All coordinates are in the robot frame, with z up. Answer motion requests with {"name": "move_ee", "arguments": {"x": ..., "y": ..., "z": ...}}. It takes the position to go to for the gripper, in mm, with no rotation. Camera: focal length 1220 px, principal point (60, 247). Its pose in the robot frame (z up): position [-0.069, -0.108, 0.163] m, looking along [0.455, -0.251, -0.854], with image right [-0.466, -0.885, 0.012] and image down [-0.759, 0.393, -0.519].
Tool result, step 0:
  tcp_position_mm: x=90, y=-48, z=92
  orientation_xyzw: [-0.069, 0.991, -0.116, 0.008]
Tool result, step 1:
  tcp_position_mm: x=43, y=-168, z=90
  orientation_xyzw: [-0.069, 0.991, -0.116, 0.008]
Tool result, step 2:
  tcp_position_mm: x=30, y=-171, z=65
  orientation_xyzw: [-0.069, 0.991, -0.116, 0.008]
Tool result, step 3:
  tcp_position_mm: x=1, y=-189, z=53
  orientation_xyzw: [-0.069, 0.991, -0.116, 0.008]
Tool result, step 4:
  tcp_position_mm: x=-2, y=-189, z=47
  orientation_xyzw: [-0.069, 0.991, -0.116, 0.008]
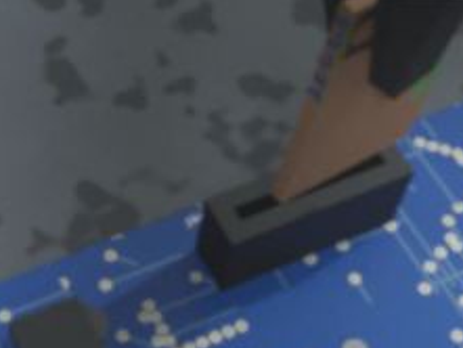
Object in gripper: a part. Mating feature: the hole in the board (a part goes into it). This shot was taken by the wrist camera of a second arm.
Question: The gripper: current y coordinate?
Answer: -189

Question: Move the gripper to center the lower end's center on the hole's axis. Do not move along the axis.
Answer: {"name": "move_ee", "arguments": {"x": 2, "y": -190, "z": 47}}
